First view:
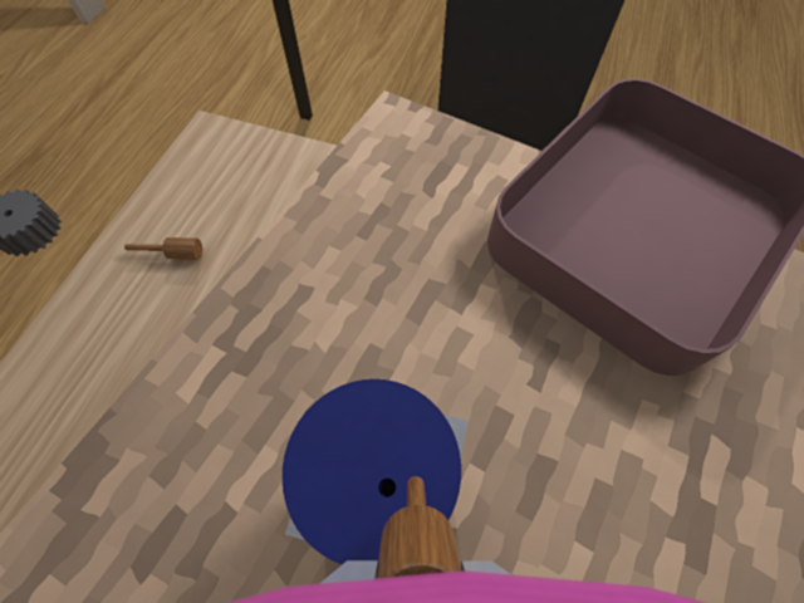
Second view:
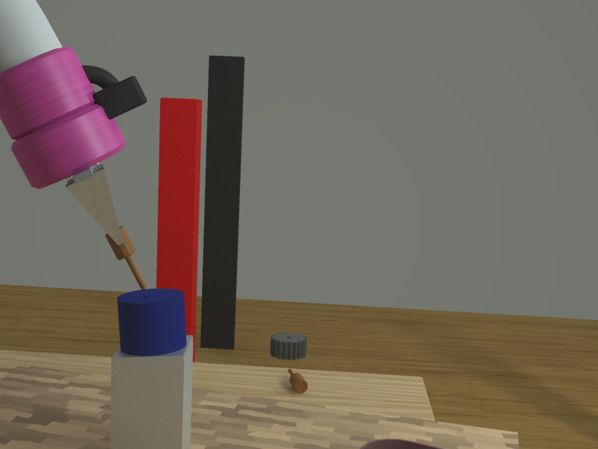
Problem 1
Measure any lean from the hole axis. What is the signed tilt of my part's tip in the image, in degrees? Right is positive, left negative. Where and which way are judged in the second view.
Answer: 23°
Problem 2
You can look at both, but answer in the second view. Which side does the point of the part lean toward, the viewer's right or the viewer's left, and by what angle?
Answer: The viewer's right, 23°
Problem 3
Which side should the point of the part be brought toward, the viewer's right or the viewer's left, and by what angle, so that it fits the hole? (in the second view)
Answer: The viewer's left, 23°
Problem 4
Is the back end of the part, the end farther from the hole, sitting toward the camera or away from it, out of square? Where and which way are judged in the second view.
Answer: Toward the camera
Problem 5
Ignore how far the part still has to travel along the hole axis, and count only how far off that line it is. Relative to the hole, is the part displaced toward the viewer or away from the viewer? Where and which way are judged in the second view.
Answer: Toward the viewer
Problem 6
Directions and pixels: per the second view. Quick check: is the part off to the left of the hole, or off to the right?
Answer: It's off to the right.
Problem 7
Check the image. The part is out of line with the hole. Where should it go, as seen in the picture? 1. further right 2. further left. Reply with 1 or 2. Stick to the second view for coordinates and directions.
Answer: 2
